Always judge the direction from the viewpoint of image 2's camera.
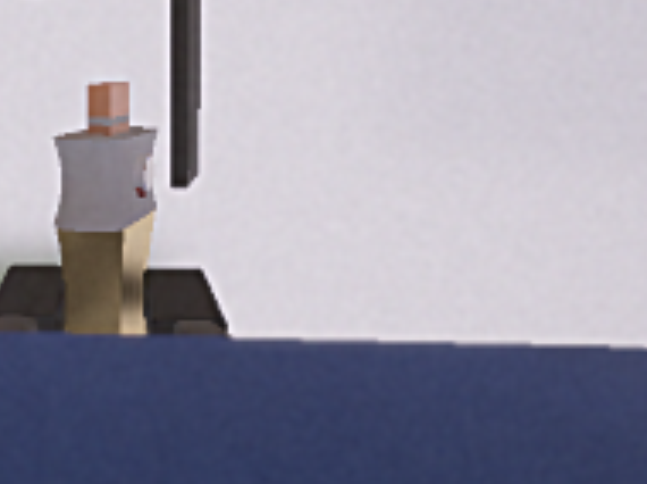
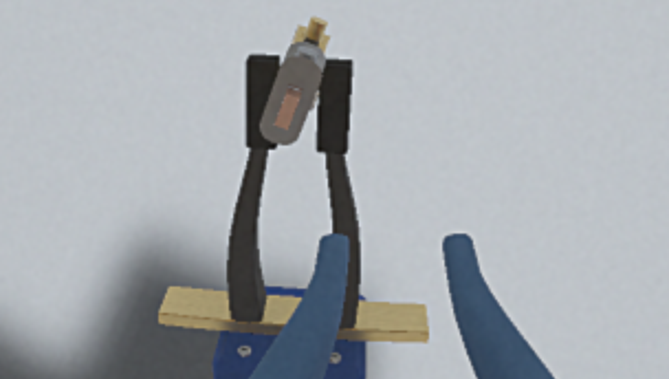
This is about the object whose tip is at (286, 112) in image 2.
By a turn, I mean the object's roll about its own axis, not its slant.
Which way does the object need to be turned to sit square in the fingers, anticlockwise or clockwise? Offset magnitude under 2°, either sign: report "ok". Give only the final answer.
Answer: Anticlockwise
